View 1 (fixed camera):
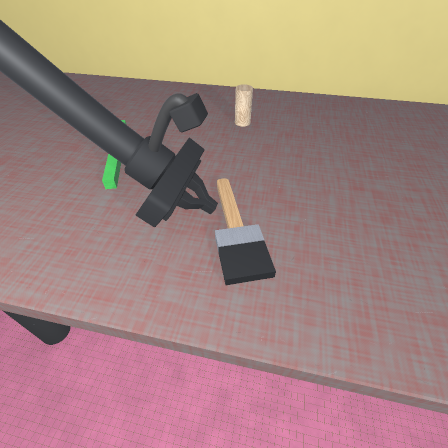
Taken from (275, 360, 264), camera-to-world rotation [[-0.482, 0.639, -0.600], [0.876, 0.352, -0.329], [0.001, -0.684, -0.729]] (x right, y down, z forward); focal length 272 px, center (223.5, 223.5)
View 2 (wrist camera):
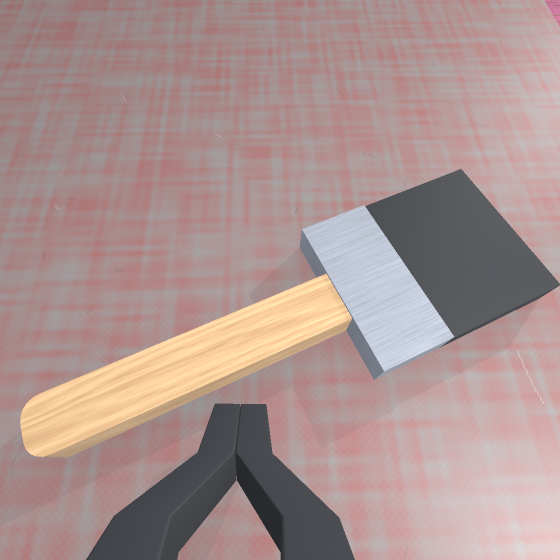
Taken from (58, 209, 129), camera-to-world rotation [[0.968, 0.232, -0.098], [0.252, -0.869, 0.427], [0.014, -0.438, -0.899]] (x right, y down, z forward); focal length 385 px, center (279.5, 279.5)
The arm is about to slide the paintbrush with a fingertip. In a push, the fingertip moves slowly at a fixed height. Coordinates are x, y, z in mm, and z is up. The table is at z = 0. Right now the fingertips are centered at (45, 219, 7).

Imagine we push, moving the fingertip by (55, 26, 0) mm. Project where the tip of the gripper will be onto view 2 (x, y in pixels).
(431, 379)

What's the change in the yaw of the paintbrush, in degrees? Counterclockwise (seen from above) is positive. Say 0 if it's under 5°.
0
